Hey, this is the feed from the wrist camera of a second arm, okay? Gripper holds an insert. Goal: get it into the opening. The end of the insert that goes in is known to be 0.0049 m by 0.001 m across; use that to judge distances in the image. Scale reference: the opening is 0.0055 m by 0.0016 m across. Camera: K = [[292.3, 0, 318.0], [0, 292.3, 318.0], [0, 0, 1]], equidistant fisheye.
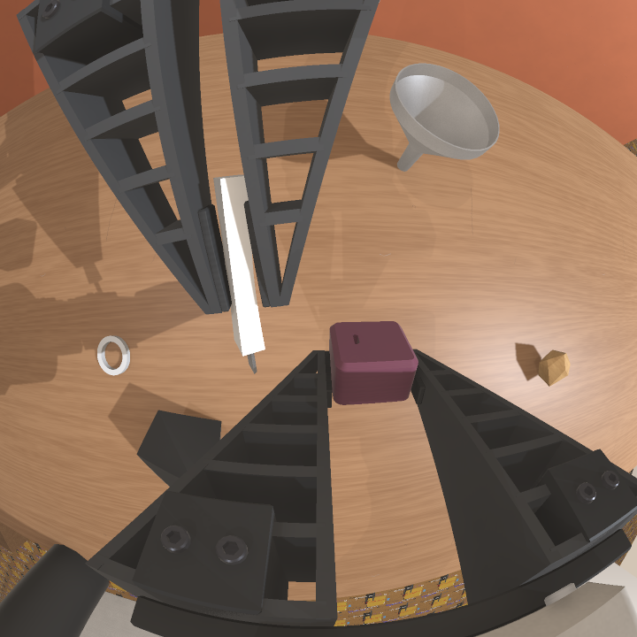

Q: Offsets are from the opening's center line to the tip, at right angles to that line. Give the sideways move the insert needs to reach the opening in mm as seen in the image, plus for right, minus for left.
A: +30.2 mm

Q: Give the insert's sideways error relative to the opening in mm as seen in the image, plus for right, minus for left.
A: -30.2 mm

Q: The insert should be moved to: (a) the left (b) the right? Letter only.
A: b

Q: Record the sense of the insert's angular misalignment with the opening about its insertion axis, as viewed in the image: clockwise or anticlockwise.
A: anticlockwise

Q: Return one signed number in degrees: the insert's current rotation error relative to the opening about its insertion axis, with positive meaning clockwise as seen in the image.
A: -26

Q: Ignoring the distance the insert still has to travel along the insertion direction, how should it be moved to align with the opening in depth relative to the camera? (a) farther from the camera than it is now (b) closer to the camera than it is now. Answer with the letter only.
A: a

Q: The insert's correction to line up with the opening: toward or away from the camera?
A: Away

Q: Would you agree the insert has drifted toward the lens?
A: Yes
